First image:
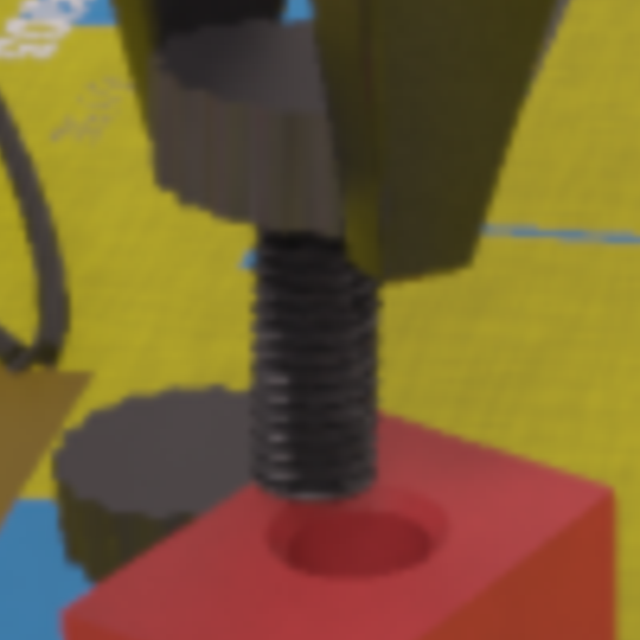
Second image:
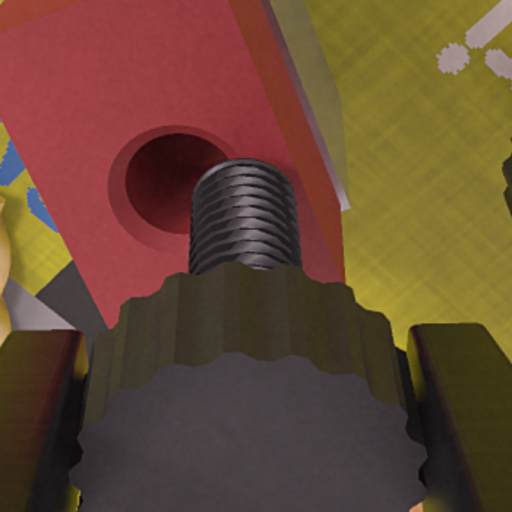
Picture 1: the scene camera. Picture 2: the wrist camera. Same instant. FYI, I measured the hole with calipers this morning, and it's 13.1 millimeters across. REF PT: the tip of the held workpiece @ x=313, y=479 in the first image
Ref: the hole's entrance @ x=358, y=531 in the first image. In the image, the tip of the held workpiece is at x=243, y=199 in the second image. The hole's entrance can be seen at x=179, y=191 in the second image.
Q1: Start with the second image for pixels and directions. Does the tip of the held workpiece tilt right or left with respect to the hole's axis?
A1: Left
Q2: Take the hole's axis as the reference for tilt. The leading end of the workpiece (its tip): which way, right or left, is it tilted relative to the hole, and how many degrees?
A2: Left, 5°
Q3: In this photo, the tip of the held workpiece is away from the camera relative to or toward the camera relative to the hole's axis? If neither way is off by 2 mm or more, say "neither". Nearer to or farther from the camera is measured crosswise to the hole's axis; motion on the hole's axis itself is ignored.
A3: neither
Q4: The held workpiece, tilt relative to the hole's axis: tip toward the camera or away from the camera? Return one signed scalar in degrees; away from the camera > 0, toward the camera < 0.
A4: -7
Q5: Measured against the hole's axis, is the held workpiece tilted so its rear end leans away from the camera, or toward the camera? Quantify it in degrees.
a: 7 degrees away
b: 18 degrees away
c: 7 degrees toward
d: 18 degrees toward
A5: a
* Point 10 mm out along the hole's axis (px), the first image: x=352, y=437
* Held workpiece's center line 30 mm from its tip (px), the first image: x=319, y=173
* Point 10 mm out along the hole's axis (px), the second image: x=169, y=234
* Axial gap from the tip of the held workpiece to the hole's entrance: 2.0 mm
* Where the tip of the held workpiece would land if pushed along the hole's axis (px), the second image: x=244, y=191
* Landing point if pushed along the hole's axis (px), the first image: x=314, y=498
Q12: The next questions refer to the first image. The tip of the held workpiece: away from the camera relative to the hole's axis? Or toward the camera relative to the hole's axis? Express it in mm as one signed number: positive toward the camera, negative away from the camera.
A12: -6.4
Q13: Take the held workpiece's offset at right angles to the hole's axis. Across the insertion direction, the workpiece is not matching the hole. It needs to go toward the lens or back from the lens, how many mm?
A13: Toward the lens, 6.4 mm.
